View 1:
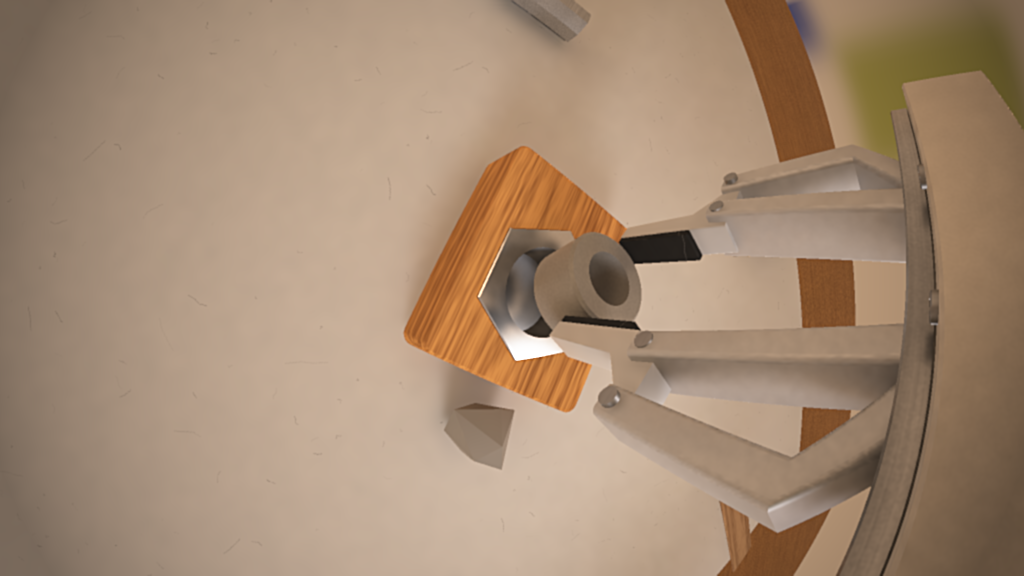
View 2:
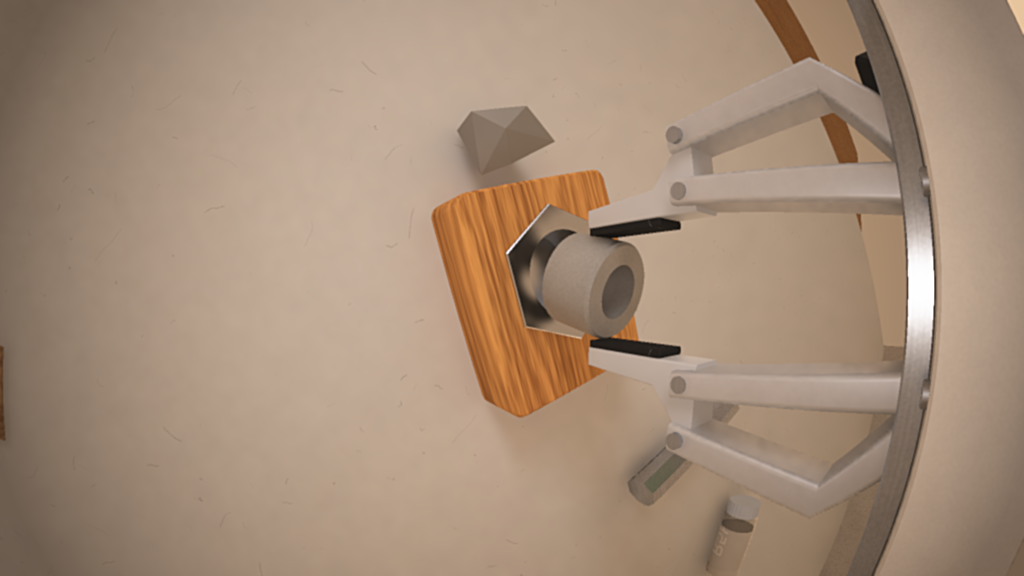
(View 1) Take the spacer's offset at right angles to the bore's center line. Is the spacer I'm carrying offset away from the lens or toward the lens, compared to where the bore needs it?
It's offset away from the lens.

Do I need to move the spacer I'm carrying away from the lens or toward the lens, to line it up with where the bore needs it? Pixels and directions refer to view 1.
I need to move it toward the lens.

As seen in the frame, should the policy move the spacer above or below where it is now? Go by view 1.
Above

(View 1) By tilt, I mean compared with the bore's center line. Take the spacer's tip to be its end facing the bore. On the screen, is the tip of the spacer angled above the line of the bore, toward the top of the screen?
No

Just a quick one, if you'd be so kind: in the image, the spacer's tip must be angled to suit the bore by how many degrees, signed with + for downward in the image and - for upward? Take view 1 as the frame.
-18°

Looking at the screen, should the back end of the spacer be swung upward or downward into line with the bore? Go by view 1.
downward

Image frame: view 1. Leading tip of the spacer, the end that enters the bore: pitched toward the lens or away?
Toward the lens

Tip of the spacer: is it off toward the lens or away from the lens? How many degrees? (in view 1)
Toward the lens, 2°
